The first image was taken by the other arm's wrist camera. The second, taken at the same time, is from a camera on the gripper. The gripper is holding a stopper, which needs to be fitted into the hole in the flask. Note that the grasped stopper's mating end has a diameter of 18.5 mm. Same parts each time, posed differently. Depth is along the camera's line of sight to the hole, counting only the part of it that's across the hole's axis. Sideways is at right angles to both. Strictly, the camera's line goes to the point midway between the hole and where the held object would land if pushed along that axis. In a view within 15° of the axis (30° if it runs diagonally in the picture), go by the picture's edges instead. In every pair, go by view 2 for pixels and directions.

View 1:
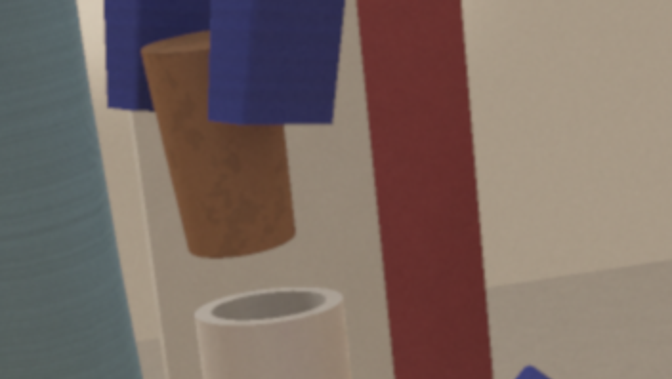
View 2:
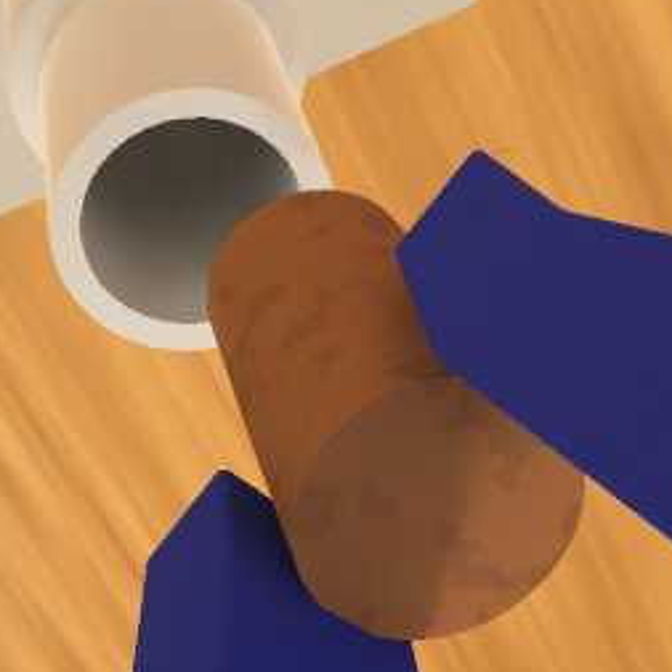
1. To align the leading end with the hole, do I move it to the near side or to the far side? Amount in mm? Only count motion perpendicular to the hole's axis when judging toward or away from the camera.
2.5 mm to the near side
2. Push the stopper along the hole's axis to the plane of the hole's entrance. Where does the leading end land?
[289, 222]
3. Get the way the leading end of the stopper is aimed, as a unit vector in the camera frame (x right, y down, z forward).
[-0.21, -0.36, 0.91]

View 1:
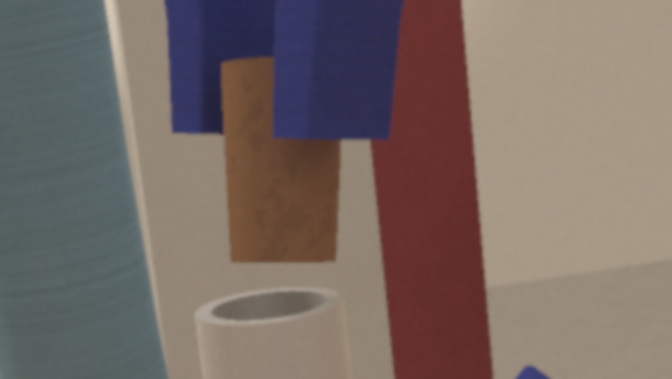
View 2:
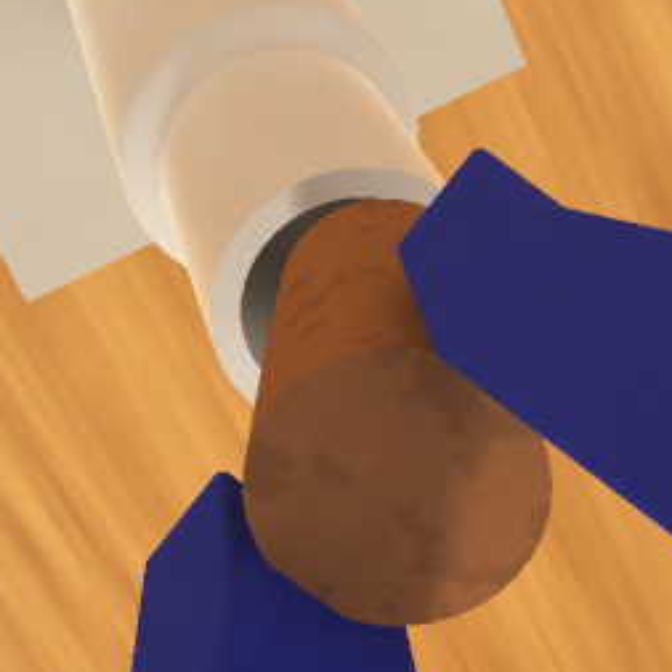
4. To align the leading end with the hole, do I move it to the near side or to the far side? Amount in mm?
2.8 mm to the far side
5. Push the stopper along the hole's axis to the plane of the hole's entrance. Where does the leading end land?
[364, 263]
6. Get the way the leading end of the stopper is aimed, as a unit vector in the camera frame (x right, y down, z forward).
[0.07, -0.28, 0.96]

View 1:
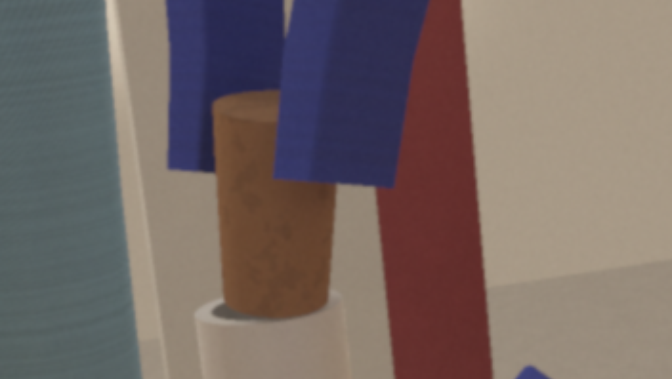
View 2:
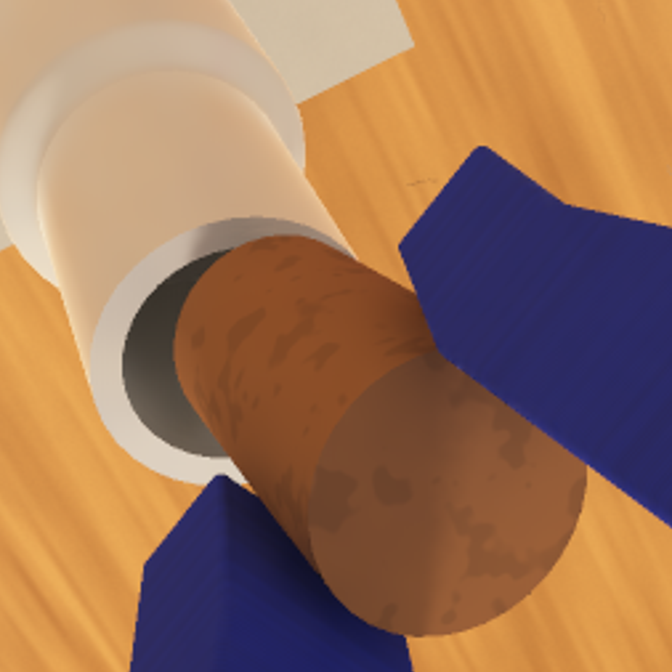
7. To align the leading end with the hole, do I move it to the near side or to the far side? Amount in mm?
1.0 mm to the far side
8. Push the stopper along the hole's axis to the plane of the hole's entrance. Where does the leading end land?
[270, 327]
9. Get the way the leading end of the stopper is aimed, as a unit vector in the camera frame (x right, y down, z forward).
[-0.32, -0.19, 0.93]

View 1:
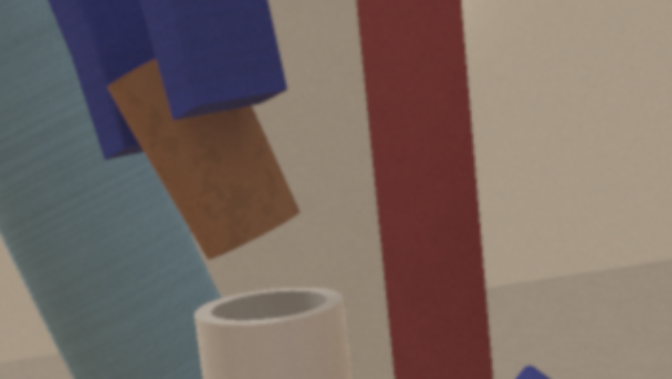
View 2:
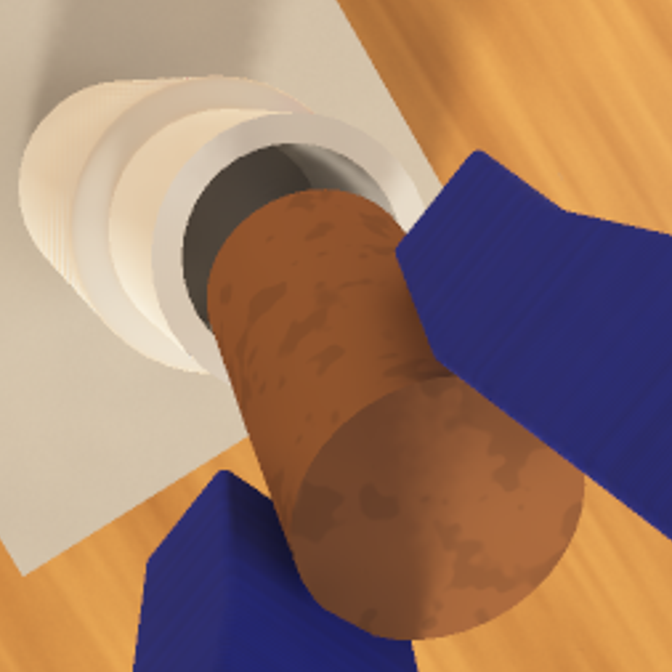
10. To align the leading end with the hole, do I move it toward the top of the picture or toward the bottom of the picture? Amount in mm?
1.6 mm up
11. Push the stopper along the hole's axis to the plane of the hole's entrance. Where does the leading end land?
[282, 274]
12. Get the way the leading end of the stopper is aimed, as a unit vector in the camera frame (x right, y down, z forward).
[-0.21, -0.36, 0.91]
